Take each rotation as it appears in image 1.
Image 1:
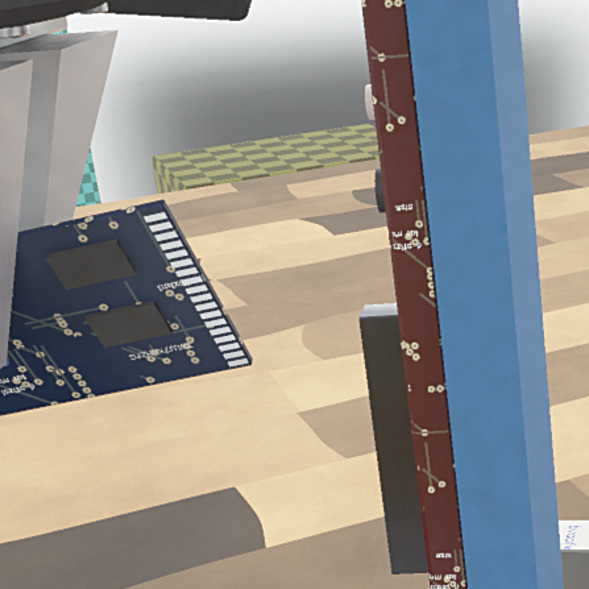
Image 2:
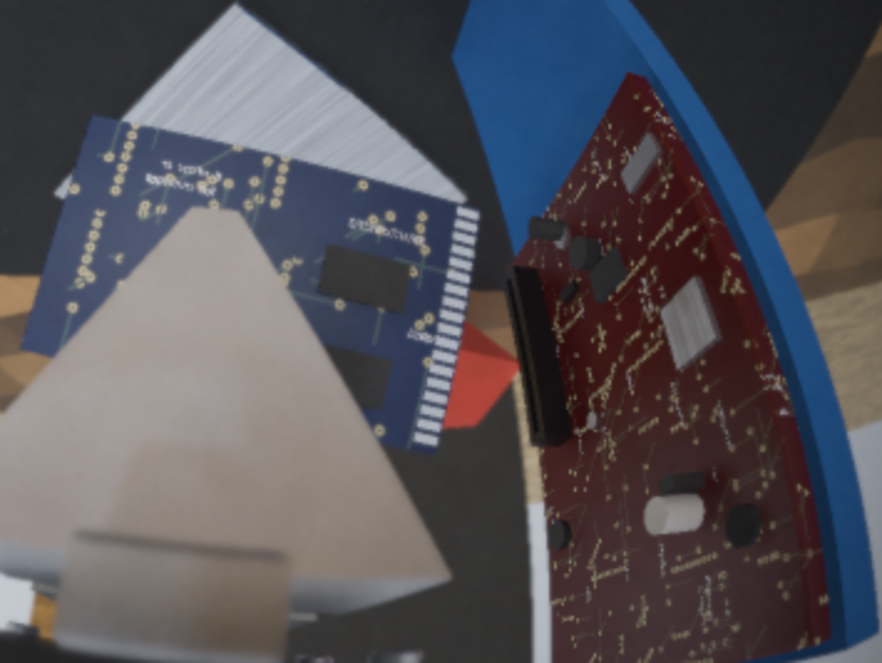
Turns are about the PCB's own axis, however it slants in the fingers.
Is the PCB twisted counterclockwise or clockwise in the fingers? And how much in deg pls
Counterclockwise, 24°
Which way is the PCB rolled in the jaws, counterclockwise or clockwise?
Counterclockwise
